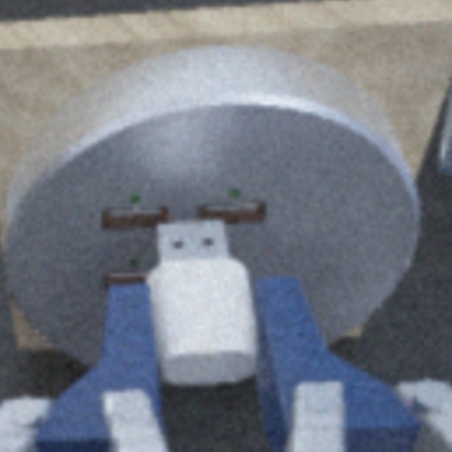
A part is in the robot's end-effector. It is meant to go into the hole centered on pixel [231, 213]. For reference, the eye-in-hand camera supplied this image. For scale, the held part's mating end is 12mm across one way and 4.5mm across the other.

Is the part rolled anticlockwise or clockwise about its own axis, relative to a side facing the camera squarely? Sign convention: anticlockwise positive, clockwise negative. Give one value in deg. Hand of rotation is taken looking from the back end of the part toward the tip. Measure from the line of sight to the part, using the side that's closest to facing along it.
-7.7
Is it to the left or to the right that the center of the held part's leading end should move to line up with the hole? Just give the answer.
right
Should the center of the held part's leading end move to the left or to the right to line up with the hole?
right
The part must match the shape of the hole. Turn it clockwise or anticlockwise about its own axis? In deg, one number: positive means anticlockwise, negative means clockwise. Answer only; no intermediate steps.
-1.4
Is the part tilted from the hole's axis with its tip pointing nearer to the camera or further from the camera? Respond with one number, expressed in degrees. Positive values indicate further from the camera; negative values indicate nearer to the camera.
-0.4
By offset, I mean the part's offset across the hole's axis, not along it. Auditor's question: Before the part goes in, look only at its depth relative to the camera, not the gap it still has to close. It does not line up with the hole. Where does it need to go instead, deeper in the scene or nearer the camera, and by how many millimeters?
Deeper in the scene, 4.7 mm
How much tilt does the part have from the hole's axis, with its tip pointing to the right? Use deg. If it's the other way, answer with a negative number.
0.0
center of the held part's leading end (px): [189, 230]
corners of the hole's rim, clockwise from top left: [200, 205], [265, 202], [262, 220], [198, 223]
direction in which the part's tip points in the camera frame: [0.01, -0.79, 0.61]
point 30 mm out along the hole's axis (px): [254, 333]
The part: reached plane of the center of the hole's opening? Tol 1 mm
no
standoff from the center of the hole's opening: 7.1 mm
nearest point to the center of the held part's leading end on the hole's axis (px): [236, 239]
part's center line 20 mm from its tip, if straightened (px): [200, 311]
